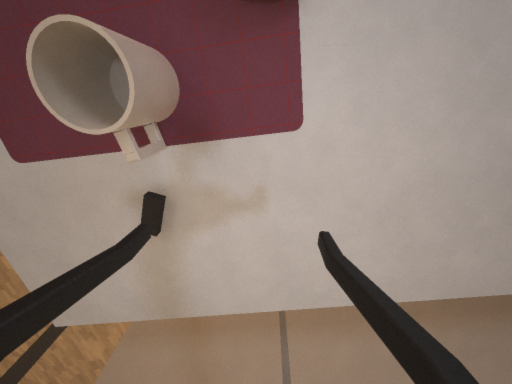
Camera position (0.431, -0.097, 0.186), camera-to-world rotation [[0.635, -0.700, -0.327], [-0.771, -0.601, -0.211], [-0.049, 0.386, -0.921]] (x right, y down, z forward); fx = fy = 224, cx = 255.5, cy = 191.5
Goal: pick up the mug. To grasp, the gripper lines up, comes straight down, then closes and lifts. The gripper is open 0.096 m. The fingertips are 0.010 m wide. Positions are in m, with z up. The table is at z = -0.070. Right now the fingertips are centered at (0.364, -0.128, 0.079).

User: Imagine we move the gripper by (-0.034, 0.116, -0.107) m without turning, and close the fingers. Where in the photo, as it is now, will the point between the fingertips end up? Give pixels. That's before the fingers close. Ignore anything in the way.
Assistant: (130, 125)

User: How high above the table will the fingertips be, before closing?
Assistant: 0.042 m

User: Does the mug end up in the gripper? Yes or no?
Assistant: Yes
